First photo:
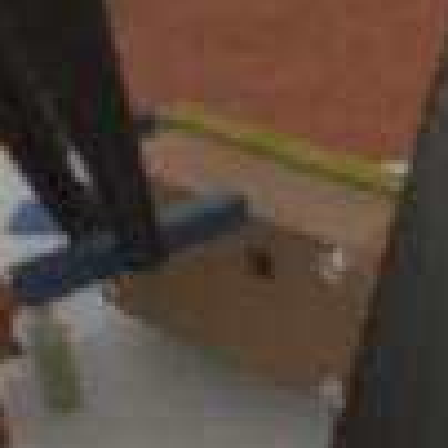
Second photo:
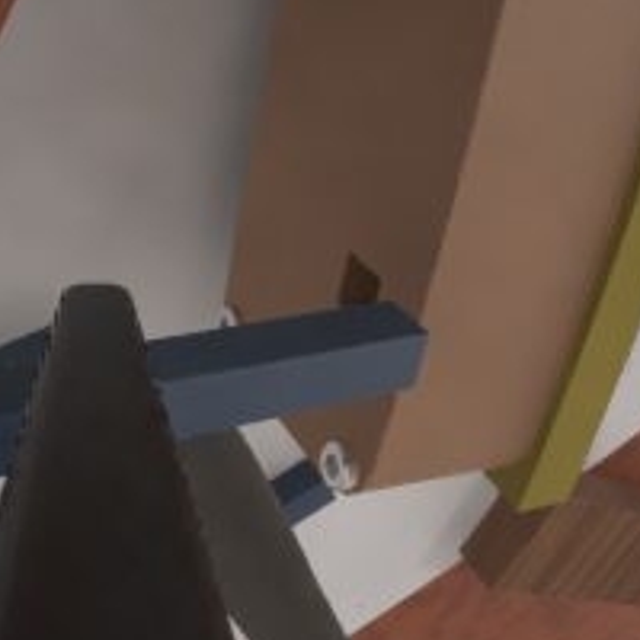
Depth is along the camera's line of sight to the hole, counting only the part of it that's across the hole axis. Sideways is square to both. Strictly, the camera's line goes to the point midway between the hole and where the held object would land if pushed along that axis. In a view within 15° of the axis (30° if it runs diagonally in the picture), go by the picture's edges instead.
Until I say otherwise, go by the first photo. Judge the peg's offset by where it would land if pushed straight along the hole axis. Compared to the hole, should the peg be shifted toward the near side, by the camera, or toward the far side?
Toward the far side, 7.2 mm.

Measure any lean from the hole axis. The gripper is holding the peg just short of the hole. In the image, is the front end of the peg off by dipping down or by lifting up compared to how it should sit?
down

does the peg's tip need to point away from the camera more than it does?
no

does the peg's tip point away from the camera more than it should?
yes

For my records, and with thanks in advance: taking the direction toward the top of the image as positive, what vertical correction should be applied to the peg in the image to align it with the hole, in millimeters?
-14.1 mm

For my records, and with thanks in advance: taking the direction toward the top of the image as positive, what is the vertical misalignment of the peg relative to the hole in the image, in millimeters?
+14.1 mm
